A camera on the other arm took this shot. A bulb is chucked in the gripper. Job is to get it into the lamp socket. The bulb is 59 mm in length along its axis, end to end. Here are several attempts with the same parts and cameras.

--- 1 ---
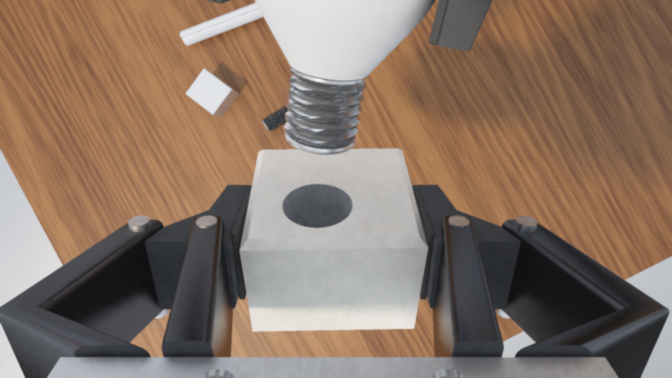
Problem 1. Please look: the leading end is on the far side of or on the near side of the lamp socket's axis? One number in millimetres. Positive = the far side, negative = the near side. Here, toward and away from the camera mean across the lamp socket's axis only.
3
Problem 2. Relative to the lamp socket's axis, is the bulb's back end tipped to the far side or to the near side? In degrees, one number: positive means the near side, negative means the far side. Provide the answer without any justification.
-5.6
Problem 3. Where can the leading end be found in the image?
(319, 139)
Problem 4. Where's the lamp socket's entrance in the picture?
(317, 204)
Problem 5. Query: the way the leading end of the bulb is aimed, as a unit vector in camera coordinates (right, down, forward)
[-0.14, 0.84, 0.52]
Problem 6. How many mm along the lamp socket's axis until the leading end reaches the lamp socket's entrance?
17 mm

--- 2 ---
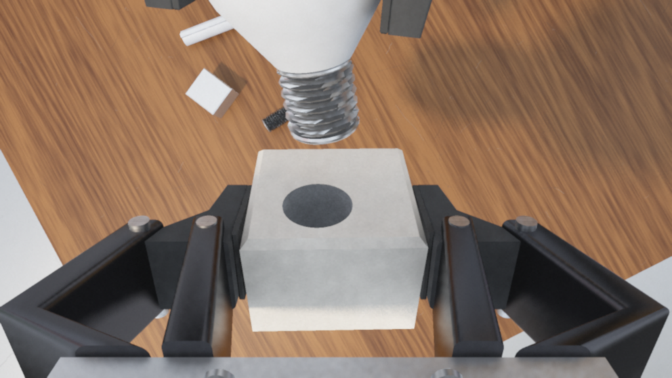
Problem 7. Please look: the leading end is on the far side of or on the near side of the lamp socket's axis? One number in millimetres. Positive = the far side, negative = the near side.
7
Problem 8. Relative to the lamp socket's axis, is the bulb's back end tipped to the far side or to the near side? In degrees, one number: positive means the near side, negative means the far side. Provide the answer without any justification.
-2.0
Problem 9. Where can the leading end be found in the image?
(324, 127)
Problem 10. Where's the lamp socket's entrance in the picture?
(317, 204)
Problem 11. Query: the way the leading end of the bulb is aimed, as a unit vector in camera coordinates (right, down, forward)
[0.13, 0.81, 0.58]
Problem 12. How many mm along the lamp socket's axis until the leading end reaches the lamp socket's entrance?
18 mm

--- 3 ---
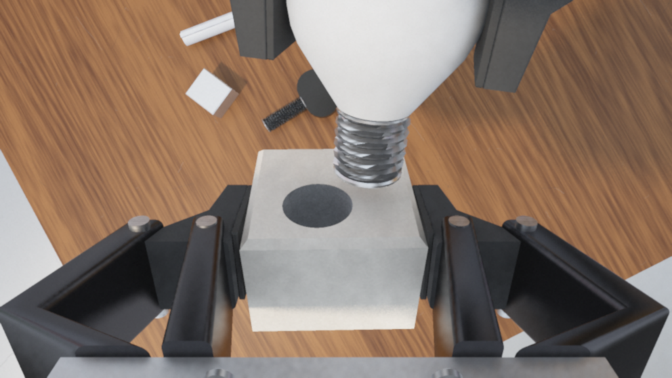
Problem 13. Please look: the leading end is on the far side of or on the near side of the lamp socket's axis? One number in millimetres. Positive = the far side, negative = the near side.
3
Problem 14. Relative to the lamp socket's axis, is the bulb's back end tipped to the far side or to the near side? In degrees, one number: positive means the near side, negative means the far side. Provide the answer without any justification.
-4.3
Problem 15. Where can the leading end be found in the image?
(367, 171)
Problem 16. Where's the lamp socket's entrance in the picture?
(317, 204)
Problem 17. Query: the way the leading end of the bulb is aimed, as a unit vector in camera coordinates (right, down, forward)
[-0.06, 0.84, 0.55]
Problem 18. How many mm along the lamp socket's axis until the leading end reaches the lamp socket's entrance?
8 mm

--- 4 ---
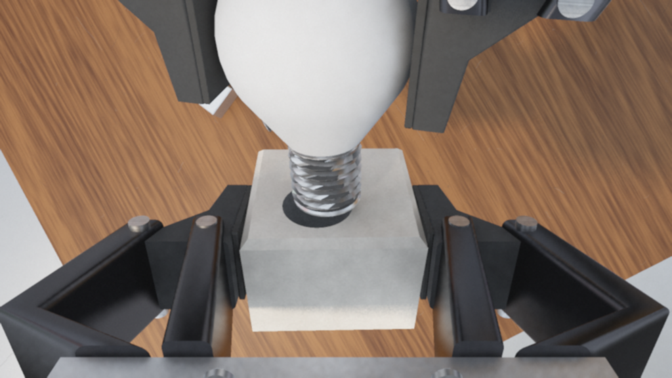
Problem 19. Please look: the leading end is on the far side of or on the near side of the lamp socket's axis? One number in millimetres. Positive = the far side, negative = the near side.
0
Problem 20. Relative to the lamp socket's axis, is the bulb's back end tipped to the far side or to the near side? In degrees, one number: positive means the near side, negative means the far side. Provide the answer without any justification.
-0.5
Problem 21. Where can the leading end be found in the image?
(327, 196)
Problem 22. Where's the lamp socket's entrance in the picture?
(317, 204)
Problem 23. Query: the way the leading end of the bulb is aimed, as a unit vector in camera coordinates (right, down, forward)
[0.04, 0.80, 0.60]
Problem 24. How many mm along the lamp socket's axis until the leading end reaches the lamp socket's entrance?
2 mm

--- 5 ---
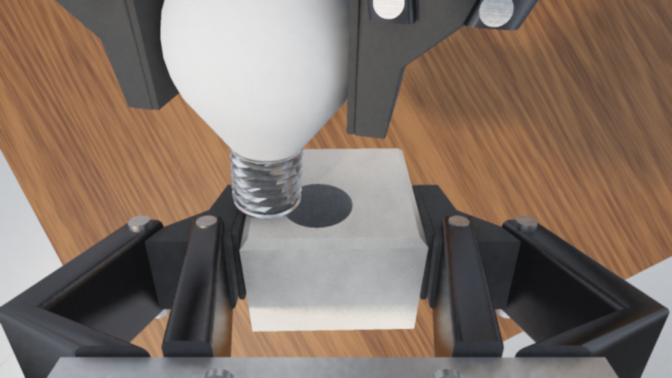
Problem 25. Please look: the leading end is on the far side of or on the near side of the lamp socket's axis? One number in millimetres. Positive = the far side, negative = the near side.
2
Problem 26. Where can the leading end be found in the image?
(267, 199)
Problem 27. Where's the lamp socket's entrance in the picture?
(317, 204)
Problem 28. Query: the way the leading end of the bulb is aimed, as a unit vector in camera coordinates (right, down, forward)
[-0.08, 0.79, 0.60]
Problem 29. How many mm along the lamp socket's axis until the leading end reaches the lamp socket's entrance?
1 mm
